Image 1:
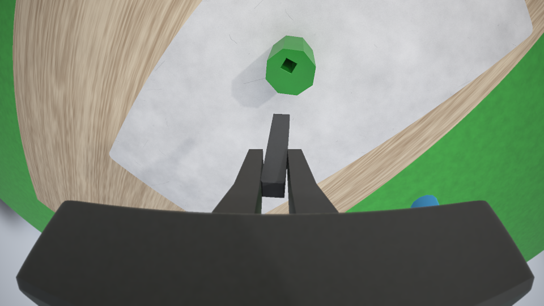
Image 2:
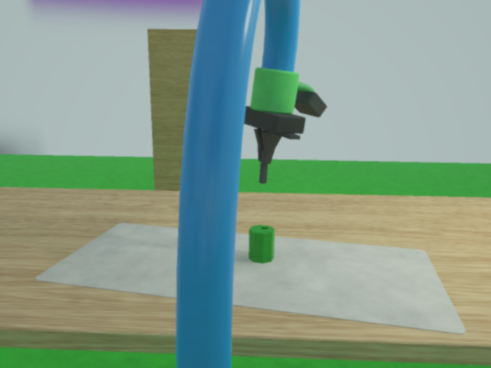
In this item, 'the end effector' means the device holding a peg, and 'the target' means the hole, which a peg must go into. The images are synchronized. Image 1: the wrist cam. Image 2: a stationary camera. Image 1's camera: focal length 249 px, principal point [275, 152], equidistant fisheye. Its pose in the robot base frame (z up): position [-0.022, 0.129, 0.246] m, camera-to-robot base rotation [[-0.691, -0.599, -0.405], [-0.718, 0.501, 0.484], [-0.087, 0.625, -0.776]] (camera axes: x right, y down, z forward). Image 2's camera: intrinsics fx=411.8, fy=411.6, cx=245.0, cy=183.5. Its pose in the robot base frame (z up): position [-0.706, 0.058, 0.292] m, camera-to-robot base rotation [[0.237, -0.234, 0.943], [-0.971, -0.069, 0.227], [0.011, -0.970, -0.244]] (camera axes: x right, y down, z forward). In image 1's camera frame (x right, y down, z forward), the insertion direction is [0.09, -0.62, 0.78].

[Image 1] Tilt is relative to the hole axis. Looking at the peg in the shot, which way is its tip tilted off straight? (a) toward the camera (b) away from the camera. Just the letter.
b
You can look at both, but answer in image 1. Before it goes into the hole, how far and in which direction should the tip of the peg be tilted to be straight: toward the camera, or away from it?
3° toward the camera
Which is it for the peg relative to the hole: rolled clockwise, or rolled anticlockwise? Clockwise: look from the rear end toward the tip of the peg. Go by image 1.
Anticlockwise
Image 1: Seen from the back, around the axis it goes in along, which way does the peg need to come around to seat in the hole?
Clockwise
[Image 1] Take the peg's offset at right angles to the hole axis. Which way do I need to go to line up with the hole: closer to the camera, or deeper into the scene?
Closer to the camera.
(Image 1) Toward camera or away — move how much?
5.0 mm toward the camera.
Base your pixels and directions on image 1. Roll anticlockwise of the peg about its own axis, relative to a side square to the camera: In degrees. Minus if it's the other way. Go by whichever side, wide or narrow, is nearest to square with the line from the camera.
6
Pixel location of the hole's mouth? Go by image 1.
[288, 66]
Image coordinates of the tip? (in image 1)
[281, 120]
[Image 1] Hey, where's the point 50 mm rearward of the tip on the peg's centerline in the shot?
[273, 183]
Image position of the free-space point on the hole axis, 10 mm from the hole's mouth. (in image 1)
[288, 70]
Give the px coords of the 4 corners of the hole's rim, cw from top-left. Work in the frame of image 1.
[286, 58], [297, 63], [291, 73], [280, 68]
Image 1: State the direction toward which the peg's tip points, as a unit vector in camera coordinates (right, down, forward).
[0.08, -0.58, 0.81]
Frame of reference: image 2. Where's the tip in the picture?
[262, 183]
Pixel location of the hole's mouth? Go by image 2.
[264, 228]
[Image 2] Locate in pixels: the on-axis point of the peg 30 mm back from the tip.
[264, 165]
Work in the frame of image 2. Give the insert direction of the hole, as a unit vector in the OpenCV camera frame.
[-0.01, 0.97, 0.24]
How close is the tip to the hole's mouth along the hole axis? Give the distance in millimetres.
78.0 mm
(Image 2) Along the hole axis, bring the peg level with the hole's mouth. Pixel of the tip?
[261, 228]
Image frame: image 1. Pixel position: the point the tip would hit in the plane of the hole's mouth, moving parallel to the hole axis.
[287, 71]
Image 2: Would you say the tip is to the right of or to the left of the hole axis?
Left
